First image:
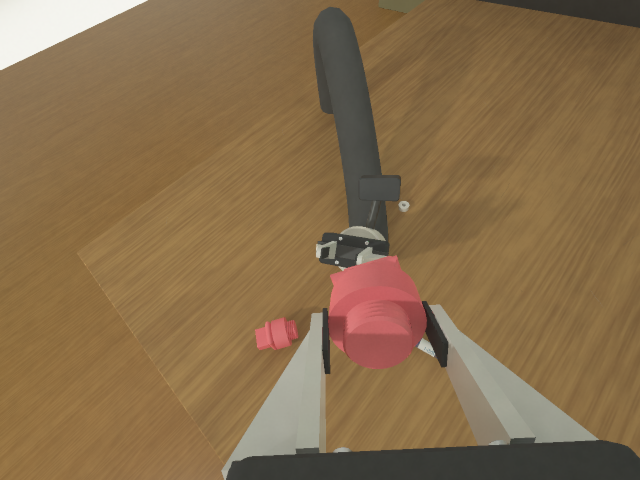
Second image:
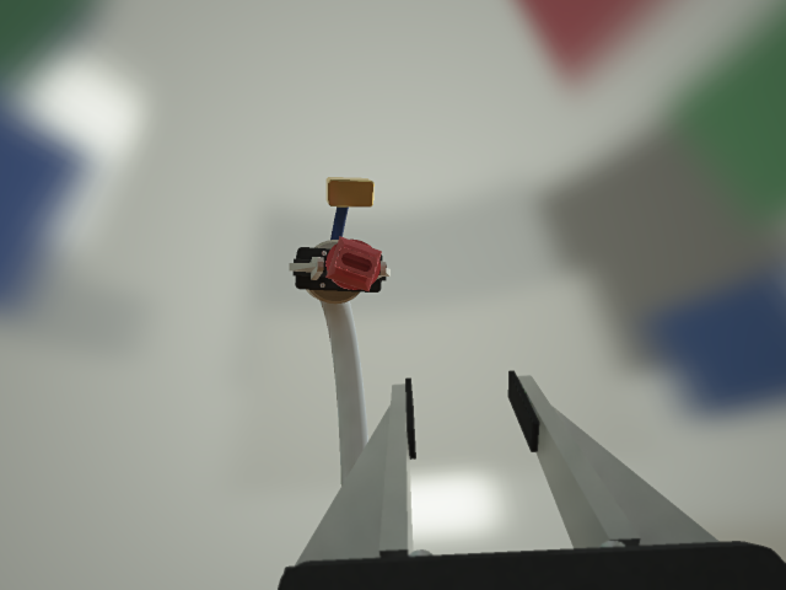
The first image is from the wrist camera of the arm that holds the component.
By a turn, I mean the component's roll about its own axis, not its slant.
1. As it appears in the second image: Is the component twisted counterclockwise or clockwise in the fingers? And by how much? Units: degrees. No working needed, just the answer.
Clockwise, 16°
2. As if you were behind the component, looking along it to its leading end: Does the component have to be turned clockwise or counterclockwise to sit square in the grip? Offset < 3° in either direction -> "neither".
Clockwise
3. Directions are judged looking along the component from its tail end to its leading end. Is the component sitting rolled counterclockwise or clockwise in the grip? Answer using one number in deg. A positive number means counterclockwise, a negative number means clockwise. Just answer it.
16
